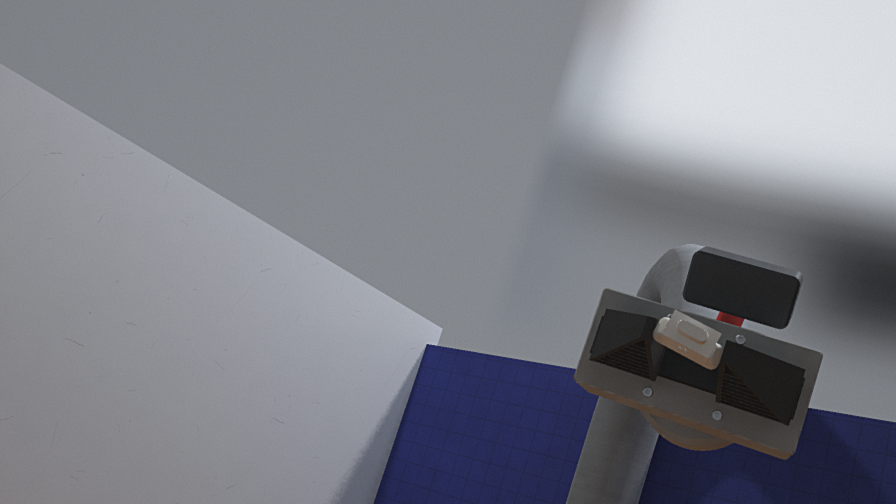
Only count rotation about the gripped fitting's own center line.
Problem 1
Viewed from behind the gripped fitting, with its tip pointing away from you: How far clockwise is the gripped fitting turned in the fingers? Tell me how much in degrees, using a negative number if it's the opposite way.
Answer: -10
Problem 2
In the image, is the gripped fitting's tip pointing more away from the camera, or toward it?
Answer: toward
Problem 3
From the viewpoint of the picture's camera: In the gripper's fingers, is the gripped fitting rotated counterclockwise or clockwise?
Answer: clockwise
